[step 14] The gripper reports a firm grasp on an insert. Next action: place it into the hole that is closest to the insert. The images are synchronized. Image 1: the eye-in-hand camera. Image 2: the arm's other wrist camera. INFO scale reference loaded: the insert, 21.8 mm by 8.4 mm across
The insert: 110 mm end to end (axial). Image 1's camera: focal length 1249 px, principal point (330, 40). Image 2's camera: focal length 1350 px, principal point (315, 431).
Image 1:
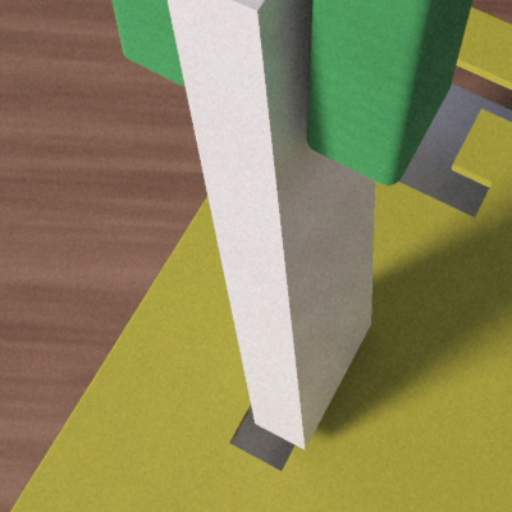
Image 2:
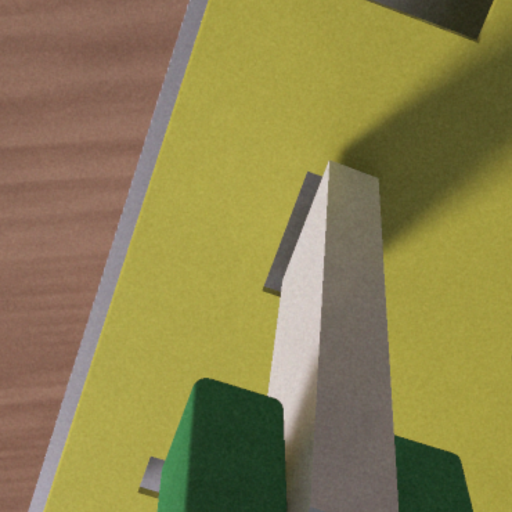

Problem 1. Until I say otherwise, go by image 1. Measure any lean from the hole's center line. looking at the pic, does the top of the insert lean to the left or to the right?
left

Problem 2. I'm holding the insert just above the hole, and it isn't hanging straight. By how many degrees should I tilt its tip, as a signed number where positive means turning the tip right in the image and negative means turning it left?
-2°

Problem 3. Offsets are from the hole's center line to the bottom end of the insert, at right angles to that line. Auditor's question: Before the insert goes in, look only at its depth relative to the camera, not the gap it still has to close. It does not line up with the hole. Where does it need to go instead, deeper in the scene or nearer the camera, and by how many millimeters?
Nearer the camera, 2 mm

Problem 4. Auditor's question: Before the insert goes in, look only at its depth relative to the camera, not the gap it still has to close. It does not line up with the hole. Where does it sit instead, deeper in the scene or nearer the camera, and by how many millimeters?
Deeper in the scene, 2 mm

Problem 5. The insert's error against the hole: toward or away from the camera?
Away

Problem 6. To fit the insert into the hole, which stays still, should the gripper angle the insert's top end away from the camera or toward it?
Angle the top end 3 degrees toward the camera.

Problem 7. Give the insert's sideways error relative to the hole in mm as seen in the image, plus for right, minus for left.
+4 mm

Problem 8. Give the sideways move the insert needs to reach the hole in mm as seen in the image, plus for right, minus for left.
-4 mm

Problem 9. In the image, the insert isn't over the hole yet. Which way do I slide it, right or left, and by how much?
Left, 4 mm
